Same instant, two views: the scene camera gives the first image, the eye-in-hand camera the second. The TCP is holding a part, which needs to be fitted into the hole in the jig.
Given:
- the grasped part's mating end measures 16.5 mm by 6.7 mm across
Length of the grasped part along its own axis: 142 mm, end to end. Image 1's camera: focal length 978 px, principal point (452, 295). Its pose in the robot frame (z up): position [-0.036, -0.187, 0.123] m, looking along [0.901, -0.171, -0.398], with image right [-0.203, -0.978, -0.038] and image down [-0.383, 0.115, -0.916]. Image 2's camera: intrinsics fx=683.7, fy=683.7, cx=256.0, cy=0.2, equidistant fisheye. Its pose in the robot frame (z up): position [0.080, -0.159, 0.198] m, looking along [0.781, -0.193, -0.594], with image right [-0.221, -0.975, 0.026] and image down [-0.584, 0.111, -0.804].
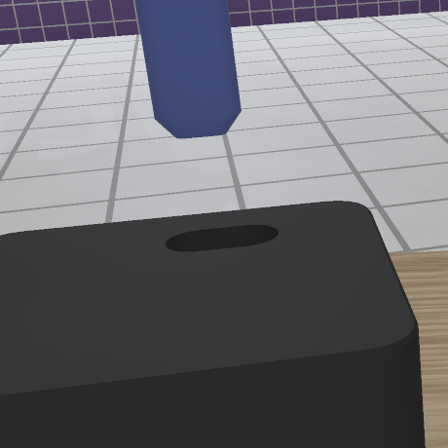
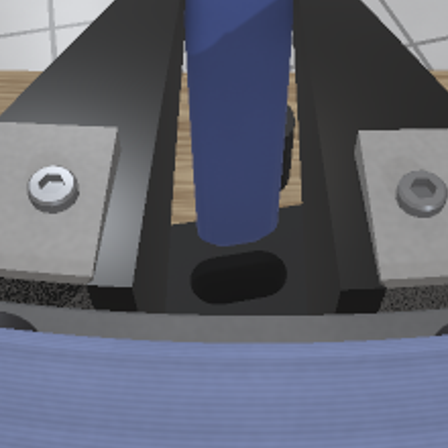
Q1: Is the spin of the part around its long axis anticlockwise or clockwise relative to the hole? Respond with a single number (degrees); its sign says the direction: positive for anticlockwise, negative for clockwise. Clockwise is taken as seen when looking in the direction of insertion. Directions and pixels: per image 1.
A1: 0.0

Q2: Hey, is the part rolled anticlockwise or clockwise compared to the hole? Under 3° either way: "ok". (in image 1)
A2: ok

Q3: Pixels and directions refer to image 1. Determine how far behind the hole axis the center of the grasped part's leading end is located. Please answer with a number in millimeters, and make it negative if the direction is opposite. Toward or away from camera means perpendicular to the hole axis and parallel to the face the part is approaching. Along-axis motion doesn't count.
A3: -3

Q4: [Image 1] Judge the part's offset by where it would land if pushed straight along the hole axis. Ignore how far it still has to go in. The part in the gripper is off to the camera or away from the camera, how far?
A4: To the camera, 3 mm.

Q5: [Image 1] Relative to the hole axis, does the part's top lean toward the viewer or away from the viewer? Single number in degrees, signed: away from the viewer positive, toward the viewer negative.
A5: -0.1
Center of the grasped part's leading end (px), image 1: (201, 134)
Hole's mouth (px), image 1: (222, 237)
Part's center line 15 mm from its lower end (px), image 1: (189, 56)
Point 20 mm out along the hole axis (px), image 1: (209, 143)
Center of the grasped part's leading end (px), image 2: (237, 236)
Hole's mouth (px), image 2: (238, 277)
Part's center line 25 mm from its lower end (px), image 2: (238, 160)
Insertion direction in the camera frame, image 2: [-0.03, 0.80, 0.59]
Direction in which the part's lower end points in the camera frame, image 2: [-0.02, 0.80, 0.60]
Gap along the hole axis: 23 mm
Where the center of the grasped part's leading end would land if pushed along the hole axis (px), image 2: (236, 288)
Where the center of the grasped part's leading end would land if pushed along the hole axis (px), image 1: (216, 243)

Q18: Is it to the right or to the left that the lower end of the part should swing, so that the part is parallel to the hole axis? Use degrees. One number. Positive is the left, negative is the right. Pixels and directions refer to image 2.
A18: 0.1
